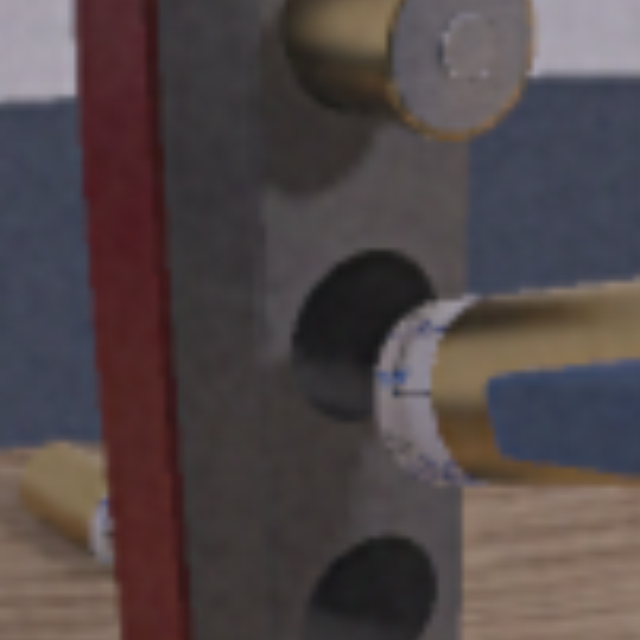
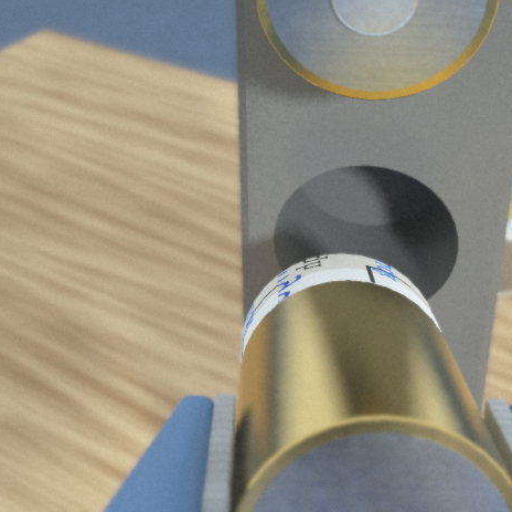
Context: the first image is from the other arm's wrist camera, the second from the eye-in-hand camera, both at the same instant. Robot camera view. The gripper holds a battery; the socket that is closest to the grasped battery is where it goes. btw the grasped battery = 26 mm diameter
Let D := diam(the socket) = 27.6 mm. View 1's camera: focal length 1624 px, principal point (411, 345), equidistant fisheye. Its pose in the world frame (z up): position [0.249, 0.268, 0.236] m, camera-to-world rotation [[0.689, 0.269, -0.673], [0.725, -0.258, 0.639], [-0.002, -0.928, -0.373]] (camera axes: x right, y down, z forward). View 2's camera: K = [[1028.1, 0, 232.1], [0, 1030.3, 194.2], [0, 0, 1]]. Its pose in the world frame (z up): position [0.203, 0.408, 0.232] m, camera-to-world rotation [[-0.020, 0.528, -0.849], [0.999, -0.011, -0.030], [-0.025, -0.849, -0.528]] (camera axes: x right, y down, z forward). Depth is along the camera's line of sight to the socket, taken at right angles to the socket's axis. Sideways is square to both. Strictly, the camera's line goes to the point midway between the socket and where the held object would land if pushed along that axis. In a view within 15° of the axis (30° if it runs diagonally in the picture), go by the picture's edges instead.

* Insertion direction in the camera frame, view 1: [-0.59, -0.30, 0.75]
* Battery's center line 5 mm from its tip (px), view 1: (468, 392)
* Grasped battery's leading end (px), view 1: (444, 393)
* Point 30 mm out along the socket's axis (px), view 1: (488, 400)
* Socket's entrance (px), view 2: (364, 244)
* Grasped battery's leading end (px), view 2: (339, 347)
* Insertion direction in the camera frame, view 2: [0.15, -0.53, 0.84]
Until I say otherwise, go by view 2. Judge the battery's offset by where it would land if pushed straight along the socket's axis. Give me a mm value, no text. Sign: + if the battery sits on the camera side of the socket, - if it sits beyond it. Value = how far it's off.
-0.9
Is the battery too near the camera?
No
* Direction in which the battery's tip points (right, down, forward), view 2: [0.03, -0.22, 0.98]
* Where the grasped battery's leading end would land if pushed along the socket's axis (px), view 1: (354, 344)
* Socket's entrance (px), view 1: (366, 336)
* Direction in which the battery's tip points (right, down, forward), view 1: [-0.64, 0.05, 0.76]
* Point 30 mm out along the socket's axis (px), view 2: (354, 380)
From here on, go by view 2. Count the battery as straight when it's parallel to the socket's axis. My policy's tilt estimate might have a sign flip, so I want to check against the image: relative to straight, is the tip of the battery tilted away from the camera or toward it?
The tip is tilted away from the camera.
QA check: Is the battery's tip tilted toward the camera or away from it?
The tip is tilted 20° away from the camera.
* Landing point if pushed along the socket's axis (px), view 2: (348, 248)
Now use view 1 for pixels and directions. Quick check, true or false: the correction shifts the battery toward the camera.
False
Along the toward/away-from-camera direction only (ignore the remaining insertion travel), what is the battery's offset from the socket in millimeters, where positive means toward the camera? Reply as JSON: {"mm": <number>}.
{"mm": 1.4}
